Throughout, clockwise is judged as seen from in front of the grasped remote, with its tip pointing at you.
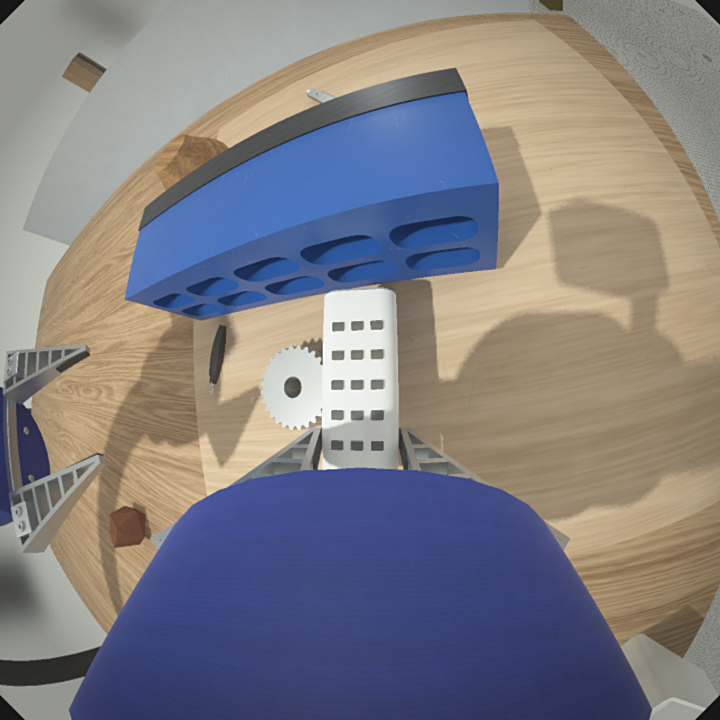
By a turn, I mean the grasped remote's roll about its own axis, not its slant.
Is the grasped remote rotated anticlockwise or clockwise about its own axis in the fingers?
clockwise
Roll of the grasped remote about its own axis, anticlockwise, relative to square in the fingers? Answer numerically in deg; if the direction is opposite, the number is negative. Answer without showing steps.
-9
